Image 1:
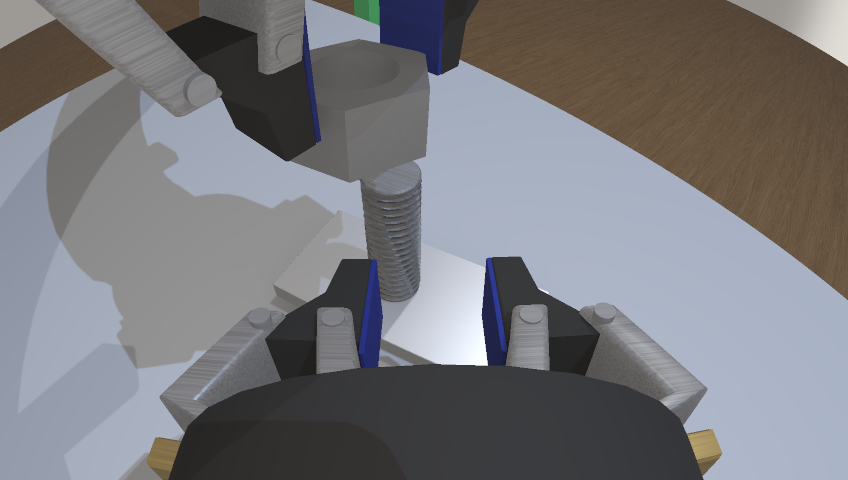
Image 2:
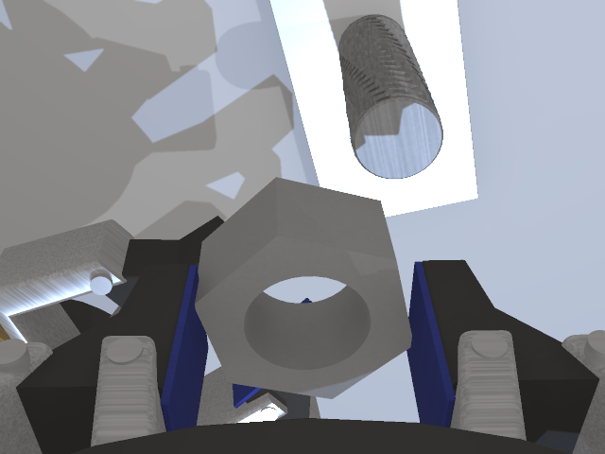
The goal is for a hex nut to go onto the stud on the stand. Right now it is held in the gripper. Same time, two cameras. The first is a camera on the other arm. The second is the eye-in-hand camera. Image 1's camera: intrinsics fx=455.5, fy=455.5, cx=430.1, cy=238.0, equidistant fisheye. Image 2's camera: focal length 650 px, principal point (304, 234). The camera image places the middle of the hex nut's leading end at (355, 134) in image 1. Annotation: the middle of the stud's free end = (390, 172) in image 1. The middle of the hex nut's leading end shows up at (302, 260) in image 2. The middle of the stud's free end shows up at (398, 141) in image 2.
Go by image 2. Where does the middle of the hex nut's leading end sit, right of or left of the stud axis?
left
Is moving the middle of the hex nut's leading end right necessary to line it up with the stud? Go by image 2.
yes
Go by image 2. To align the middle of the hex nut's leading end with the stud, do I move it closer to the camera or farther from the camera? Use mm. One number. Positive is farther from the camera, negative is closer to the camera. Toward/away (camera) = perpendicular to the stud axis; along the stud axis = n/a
-6.1
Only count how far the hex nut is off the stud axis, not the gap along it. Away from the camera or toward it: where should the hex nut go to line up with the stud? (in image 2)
Toward it
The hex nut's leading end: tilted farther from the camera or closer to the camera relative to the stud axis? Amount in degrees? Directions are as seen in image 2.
closer, 0.5°
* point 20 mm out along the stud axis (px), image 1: (388, 118)
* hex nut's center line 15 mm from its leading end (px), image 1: (352, 77)
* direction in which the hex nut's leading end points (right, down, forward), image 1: [-0.05, 0.70, 0.72]
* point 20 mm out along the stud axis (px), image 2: (411, 191)
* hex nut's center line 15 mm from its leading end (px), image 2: (306, 317)
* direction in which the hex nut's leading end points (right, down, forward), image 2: [-0.05, -0.58, 0.81]
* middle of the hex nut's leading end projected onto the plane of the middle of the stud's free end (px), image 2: (302, 179)
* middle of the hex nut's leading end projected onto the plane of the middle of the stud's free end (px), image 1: (364, 221)
